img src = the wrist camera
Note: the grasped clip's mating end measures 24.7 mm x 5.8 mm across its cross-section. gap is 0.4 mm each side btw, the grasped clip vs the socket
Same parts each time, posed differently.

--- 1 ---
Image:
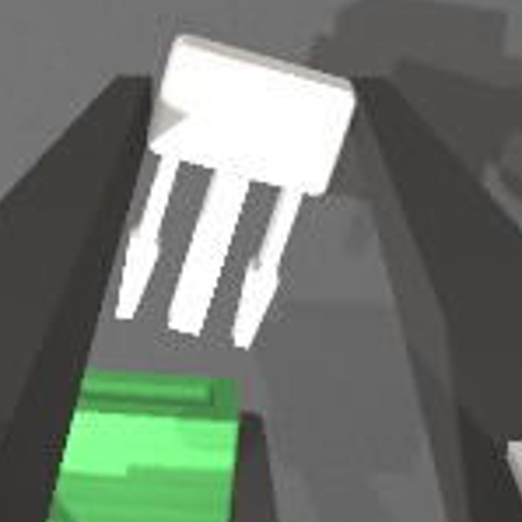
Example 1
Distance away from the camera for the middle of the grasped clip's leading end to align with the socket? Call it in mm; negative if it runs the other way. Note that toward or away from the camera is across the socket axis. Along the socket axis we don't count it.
-2.5

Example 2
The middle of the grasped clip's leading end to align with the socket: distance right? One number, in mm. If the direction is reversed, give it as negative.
-6.7

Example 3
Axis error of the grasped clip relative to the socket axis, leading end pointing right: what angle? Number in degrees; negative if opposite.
-12

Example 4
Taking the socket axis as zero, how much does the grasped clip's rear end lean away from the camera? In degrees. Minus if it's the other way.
-2

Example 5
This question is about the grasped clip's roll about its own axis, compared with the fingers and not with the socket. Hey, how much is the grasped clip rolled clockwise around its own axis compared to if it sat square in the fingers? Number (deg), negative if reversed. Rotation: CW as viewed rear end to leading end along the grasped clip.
-3

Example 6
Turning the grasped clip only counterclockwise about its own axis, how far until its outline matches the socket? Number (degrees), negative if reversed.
0

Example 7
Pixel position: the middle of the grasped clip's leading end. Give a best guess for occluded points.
[183, 324]

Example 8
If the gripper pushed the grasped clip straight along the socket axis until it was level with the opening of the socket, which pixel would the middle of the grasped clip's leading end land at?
[178, 388]

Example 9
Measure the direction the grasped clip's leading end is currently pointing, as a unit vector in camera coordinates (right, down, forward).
[-0.30, 0.92, 0.24]

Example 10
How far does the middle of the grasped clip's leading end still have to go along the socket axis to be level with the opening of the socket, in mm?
12.6 mm

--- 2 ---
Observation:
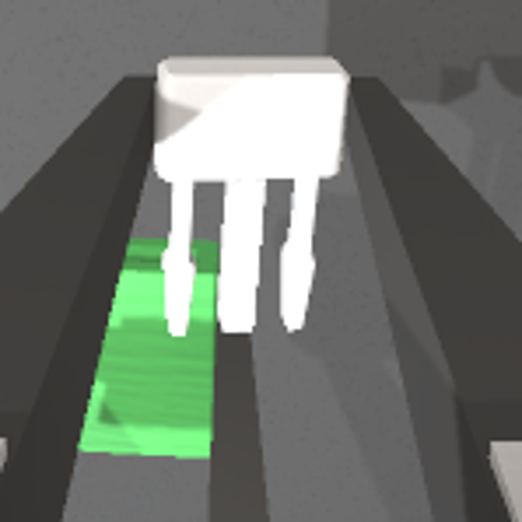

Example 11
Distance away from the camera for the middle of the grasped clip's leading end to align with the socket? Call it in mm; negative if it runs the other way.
26.6

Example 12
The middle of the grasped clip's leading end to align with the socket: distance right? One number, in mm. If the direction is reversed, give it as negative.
-18.6

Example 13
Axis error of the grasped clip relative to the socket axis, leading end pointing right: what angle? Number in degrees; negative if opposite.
-2

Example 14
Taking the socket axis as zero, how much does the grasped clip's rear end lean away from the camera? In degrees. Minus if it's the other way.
-4

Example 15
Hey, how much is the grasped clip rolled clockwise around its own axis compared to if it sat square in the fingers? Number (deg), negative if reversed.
-12

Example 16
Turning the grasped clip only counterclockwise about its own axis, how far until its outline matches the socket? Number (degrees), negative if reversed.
-12

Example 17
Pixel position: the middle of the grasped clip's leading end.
[234, 323]

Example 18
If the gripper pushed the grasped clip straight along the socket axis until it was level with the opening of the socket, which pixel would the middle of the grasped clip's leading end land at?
[234, 326]

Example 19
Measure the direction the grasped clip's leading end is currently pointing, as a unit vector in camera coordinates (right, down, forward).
[-0.08, 0.93, 0.35]

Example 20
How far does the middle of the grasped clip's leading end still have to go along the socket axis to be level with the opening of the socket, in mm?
0.6 mm

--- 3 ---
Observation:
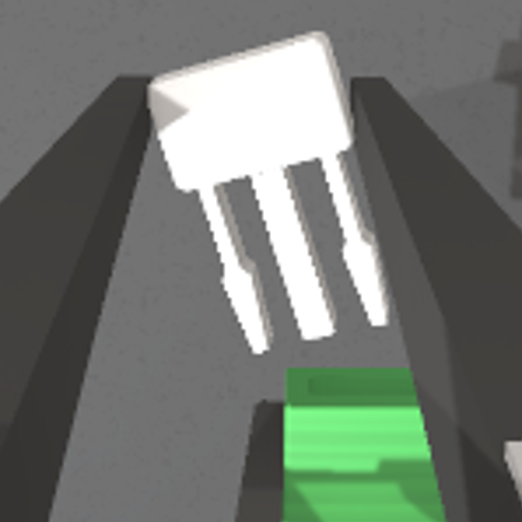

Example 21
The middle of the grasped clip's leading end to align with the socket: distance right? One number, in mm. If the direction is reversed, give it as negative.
11.0

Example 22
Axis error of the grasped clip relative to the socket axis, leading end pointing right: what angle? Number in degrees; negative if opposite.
18

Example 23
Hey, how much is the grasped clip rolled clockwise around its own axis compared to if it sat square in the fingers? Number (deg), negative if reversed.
9

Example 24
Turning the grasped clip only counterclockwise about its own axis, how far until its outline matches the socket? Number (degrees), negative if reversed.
7

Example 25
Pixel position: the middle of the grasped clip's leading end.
[321, 330]

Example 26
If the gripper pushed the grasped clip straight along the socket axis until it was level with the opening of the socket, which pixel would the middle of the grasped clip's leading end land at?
[319, 385]

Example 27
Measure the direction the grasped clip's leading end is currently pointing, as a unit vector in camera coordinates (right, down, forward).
[0.30, 0.94, 0.15]

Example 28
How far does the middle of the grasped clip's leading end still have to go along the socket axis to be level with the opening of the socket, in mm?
10.1 mm

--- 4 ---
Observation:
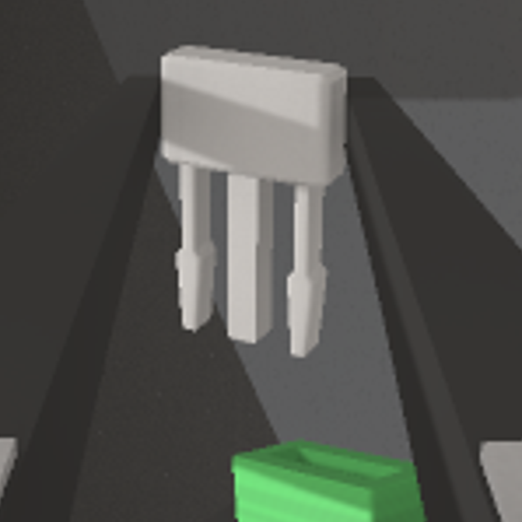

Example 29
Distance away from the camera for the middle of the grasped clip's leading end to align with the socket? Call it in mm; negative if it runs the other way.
-14.9

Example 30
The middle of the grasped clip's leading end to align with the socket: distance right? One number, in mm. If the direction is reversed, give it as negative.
11.6

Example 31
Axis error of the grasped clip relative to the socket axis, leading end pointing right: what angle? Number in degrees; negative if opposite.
-5

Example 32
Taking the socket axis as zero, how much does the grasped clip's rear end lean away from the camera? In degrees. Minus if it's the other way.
-21

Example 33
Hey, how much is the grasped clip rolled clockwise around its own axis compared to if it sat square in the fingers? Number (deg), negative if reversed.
26

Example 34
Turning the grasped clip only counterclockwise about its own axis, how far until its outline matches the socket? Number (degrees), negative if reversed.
-27

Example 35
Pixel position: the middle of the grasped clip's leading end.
[249, 335]

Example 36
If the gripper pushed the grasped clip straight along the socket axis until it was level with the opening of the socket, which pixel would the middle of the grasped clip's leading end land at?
[257, 445]

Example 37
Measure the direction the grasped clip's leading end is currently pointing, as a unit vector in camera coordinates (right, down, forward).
[-0.01, 0.97, 0.24]

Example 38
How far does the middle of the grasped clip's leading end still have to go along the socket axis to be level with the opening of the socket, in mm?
18.8 mm

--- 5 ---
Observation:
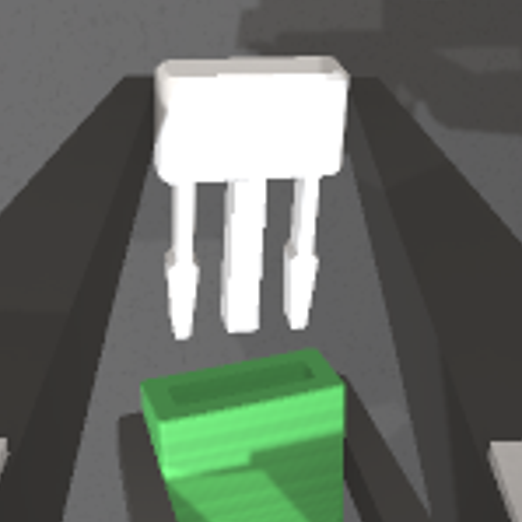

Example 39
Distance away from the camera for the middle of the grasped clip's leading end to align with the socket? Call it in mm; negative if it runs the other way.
0.3

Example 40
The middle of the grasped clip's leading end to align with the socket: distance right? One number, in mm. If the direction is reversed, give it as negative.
0.1

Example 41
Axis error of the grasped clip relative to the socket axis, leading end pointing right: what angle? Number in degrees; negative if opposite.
-5

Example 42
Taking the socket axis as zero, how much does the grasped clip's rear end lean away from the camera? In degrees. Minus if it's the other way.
-6

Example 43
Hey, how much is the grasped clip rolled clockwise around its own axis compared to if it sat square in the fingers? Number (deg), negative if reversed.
-13

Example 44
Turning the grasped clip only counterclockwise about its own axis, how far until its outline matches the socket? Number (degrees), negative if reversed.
6

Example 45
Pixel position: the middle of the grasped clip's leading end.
[238, 323]

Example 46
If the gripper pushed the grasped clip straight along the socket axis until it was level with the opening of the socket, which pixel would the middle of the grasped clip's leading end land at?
[241, 383]

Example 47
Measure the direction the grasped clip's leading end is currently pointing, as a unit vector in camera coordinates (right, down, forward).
[-0.06, 0.93, 0.36]

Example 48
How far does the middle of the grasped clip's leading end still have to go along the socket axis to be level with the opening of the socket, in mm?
12.3 mm

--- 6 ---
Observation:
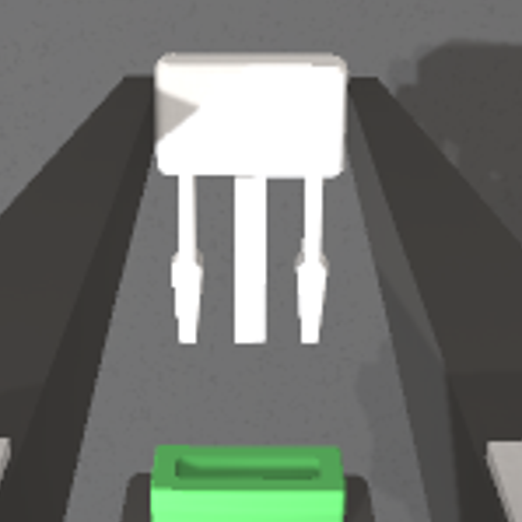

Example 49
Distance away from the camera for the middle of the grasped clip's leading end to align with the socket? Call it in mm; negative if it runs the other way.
0.0

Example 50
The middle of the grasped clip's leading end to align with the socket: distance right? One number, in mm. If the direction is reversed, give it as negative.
0.0

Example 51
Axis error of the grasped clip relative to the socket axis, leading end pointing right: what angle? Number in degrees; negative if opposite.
0

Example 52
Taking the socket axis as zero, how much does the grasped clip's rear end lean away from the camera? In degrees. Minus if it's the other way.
0

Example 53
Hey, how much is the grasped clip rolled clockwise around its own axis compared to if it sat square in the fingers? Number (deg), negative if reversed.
0

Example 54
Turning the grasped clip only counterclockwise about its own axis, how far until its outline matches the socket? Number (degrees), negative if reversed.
0

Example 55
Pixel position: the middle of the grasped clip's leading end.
[249, 335]

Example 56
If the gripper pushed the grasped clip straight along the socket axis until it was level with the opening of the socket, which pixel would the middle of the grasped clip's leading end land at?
[248, 468]

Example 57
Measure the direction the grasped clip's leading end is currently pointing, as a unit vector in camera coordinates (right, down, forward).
[-0.01, 0.97, 0.24]

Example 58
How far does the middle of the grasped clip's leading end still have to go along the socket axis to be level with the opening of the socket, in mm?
27.1 mm

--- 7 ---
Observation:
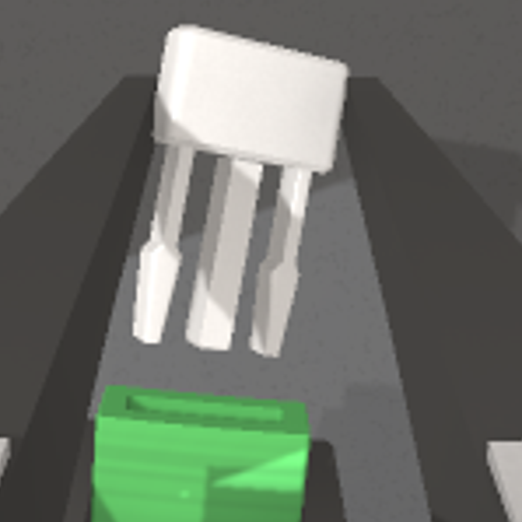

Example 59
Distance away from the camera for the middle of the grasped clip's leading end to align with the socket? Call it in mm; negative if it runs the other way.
5.4

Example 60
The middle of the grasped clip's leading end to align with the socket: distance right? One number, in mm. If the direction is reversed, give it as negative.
0.7

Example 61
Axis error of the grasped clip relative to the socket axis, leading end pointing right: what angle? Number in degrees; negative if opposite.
-5

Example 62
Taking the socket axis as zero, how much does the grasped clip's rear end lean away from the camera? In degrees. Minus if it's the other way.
10

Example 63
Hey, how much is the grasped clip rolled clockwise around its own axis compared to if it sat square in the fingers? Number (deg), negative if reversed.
-25

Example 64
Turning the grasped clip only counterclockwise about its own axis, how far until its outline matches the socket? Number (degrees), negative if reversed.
-23

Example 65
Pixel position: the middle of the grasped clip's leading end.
[206, 346]

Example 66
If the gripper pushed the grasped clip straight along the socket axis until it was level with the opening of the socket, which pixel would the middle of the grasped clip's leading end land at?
[199, 422]

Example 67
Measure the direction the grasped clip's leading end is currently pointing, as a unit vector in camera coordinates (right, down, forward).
[-0.18, 0.98, -0.11]

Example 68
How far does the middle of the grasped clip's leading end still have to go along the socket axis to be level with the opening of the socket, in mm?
12.9 mm

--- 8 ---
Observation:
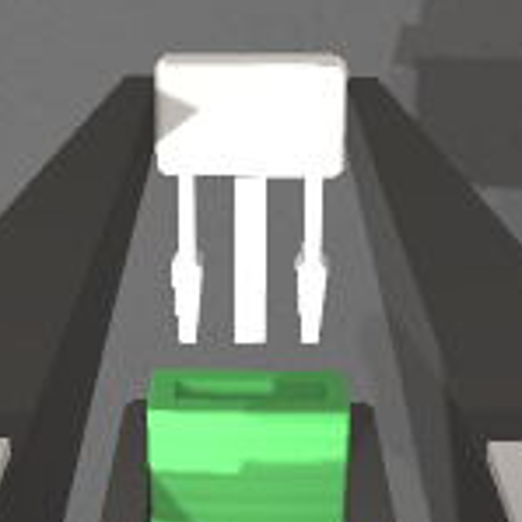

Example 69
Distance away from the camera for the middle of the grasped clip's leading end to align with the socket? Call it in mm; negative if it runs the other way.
0.1

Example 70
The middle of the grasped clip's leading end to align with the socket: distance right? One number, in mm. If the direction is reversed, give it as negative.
0.0

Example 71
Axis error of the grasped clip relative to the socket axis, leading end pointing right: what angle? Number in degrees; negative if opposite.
0

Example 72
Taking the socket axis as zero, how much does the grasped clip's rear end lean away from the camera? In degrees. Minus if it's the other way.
0

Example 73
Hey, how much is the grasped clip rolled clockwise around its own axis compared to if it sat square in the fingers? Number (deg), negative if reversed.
0

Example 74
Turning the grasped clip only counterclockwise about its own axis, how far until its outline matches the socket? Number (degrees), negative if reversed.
0

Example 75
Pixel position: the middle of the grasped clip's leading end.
[249, 335]

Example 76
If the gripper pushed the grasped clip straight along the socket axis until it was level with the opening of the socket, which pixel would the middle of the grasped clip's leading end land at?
[248, 390]

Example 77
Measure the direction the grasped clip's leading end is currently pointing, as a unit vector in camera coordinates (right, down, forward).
[-0.01, 0.97, 0.23]

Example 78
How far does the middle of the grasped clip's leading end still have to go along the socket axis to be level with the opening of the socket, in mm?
10.8 mm
